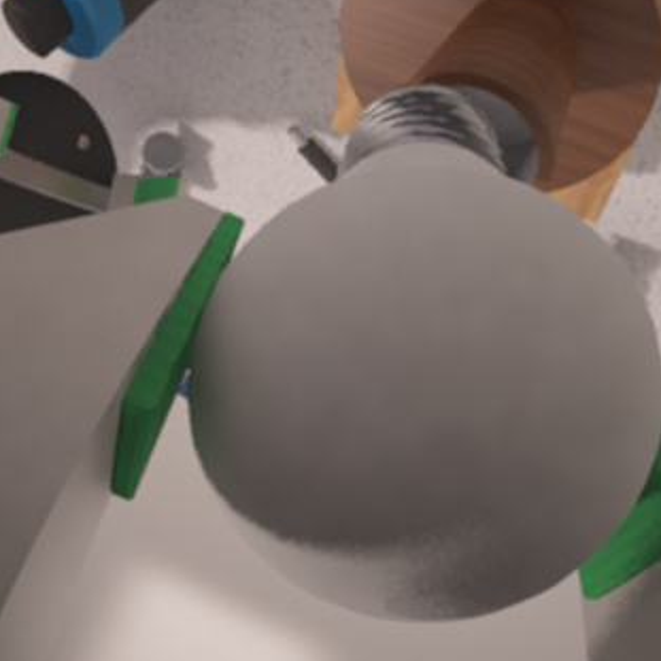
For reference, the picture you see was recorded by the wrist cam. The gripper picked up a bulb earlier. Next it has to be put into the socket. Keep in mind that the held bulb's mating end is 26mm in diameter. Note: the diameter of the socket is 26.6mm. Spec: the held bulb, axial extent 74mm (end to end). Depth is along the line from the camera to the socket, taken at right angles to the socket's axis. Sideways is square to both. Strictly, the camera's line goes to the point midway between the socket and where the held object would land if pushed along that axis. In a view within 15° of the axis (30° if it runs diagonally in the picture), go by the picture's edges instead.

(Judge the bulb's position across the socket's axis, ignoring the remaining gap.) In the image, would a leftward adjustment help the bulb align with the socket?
No
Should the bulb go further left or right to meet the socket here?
right
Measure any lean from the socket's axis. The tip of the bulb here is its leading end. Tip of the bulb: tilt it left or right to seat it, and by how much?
Right by 14°
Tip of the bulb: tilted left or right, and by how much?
Left by 14°
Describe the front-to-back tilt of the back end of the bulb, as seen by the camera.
Leaning toward the camera
